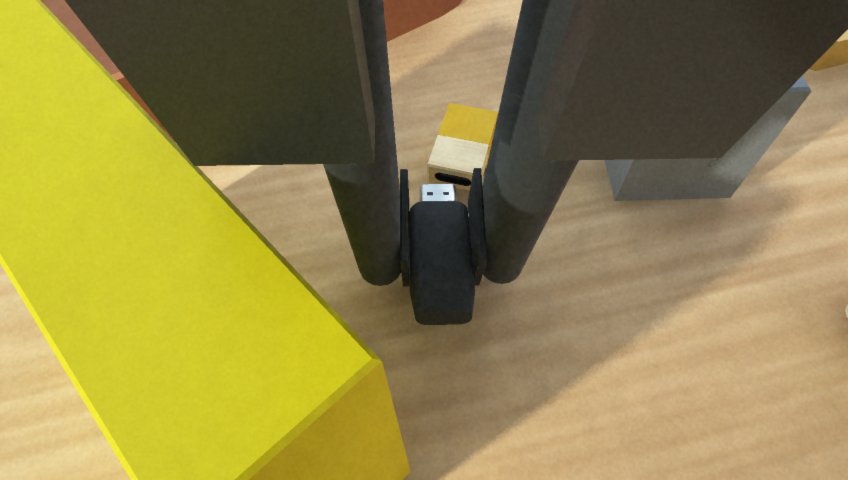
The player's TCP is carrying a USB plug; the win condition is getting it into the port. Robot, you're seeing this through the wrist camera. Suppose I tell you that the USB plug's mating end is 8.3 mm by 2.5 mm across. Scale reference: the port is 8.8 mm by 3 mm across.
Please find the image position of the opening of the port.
[452, 179]
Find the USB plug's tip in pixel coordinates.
[437, 187]
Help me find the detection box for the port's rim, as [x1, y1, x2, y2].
[434, 172, 471, 186]
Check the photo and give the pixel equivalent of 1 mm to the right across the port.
4.3
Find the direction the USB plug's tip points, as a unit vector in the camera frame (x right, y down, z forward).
[-0.02, -0.76, 0.65]
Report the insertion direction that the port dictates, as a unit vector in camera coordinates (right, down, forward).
[0.27, -0.82, 0.51]
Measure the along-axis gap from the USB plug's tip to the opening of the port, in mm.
3 mm
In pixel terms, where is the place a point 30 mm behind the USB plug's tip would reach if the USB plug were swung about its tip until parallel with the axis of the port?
[399, 301]
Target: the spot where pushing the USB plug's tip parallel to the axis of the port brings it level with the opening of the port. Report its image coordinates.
[441, 176]
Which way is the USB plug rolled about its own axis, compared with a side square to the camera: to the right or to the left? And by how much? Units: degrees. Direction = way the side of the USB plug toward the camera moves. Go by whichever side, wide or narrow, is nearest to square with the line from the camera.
right, 3°
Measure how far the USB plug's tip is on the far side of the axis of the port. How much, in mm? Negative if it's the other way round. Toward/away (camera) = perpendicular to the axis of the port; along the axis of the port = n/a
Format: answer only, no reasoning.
0
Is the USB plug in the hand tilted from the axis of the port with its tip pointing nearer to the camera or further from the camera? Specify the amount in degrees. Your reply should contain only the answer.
further, 11°
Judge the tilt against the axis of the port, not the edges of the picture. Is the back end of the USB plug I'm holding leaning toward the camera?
Yes.
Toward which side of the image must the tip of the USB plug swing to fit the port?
Right
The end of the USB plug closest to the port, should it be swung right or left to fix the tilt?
It should be swung right.
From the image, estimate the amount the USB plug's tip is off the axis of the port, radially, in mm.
3 mm
